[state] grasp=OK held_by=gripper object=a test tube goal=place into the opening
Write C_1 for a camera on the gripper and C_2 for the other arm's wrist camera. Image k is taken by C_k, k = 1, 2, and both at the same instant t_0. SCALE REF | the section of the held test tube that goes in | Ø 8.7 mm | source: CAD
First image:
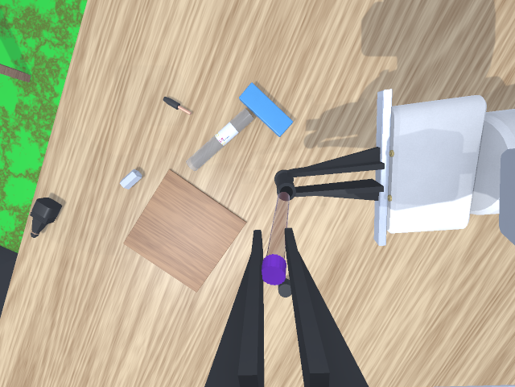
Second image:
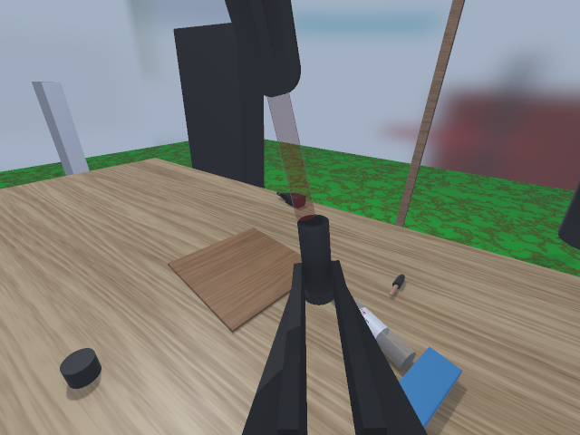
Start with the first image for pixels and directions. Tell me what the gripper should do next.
Swing the test tube's rear end 7° right and 7° towards the camera, pivoting on its leading end. Shift the test tube 2.5 mm right and 2.7 mm towards the camera. Then push it straight in.
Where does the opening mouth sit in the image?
(286, 192)
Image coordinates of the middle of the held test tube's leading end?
(283, 196)
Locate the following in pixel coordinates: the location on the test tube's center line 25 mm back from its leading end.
(281, 214)
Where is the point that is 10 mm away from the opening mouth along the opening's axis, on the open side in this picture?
(287, 196)
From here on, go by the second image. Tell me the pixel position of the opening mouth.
(312, 220)
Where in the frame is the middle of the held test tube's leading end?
(305, 217)
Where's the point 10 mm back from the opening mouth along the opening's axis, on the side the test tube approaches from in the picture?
(311, 199)
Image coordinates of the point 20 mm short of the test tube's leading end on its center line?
(295, 173)
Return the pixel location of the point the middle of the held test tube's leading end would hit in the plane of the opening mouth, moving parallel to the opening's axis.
(306, 219)
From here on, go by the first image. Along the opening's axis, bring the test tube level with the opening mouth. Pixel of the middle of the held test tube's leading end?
(283, 196)
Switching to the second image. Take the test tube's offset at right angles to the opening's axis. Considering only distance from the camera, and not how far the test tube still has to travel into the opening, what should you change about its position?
Move it closer to the camera
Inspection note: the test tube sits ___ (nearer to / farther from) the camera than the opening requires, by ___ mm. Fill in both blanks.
Farther from, 2.3 mm
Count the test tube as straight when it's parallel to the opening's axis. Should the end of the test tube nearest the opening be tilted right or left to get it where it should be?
left
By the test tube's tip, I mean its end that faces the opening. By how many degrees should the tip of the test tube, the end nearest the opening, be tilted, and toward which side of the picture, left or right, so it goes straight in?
7° to the left
